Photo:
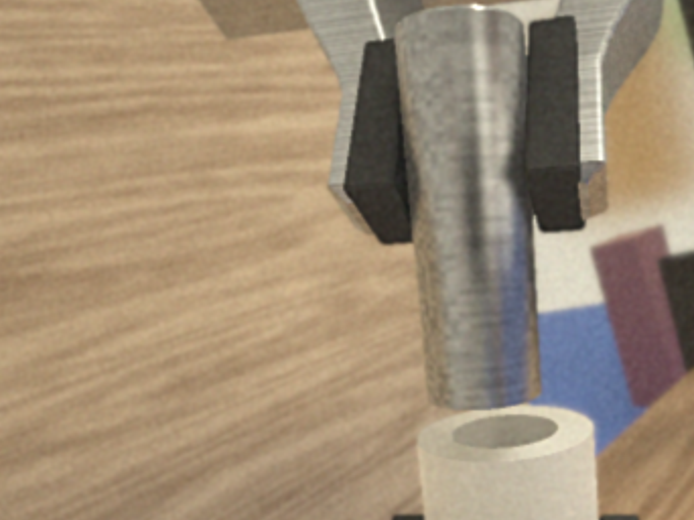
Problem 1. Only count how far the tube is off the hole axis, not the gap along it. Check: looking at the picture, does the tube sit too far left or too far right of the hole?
Too far left
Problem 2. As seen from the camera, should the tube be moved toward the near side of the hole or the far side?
far
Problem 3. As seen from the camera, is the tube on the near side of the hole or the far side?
near
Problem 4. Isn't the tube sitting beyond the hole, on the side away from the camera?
No
